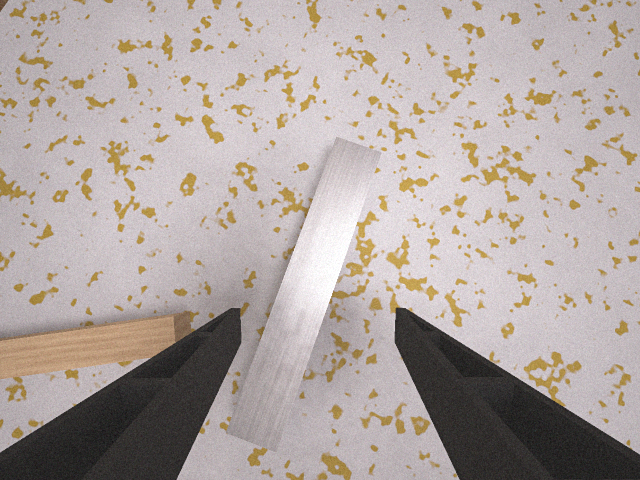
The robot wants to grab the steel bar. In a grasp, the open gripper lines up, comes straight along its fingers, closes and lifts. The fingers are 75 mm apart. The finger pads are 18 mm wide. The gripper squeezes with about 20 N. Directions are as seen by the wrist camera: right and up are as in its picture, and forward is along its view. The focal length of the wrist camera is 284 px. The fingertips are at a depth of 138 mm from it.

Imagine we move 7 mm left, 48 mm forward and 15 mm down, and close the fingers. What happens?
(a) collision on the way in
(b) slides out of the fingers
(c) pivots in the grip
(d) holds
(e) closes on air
c

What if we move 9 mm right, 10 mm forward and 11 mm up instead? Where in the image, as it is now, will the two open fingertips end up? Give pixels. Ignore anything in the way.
[263, 298] and [406, 298]

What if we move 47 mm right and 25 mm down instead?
[337, 375] and [491, 375]

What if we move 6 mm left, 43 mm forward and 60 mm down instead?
[250, 399] and [368, 399]
